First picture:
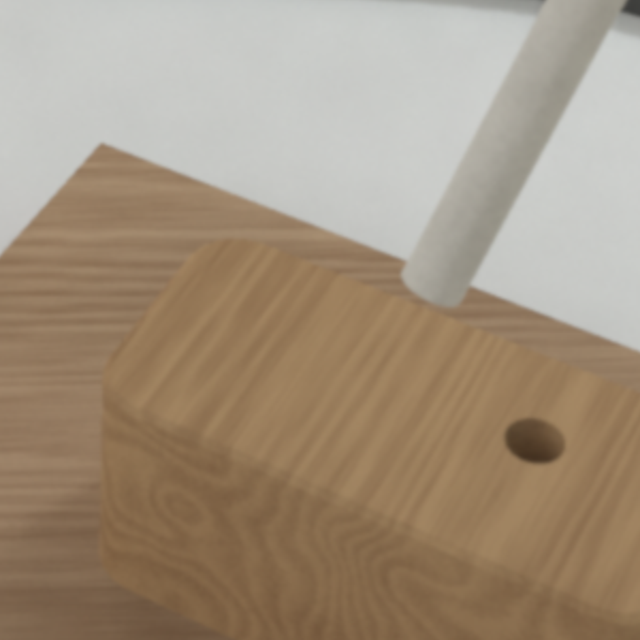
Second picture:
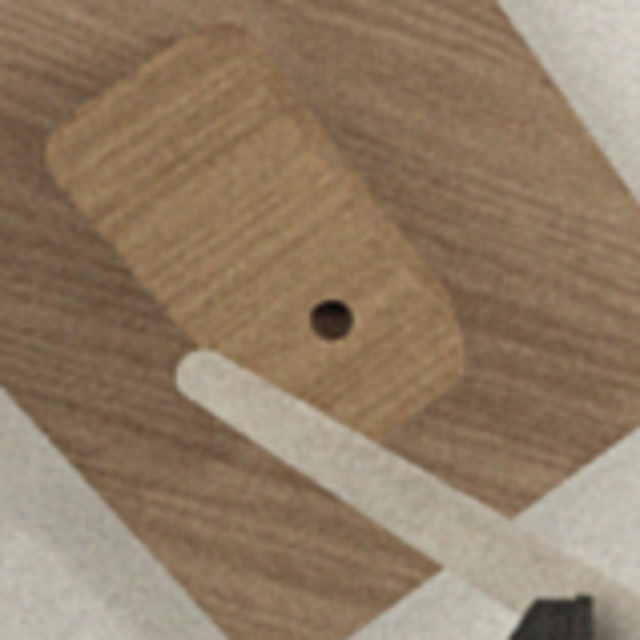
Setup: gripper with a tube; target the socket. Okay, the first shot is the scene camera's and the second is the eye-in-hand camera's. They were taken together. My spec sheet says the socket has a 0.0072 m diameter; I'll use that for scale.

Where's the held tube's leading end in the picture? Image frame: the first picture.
(431, 287)
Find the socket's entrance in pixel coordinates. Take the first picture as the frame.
(534, 440)
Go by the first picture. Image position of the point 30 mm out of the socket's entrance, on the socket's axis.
(572, 256)
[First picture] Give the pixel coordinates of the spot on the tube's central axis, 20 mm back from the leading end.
(514, 131)
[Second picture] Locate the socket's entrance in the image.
(331, 320)
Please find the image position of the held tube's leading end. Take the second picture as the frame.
(201, 374)
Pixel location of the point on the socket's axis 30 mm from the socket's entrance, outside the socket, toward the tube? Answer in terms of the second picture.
(327, 376)
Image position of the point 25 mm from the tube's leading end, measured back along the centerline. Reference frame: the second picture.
(268, 415)
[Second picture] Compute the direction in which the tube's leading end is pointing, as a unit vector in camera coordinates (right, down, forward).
[-0.60, -0.11, 0.79]
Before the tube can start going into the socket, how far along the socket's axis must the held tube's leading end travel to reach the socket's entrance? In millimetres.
31.0 mm
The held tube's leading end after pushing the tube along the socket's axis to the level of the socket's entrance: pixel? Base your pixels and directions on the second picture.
(221, 316)
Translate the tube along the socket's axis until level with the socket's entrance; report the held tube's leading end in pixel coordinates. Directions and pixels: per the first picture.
(402, 478)
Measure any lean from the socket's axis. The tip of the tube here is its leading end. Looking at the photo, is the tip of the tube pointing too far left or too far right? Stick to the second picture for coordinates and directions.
It's pointing too far left.
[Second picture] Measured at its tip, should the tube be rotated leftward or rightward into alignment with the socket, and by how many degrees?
Rightward, 23.4°
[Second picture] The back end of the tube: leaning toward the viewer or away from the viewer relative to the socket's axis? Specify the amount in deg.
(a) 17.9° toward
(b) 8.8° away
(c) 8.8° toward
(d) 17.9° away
c
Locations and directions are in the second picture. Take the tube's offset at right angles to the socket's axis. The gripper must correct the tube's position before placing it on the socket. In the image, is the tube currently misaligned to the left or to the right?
To the left
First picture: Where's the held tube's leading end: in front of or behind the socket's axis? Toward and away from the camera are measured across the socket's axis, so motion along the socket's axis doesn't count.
In front
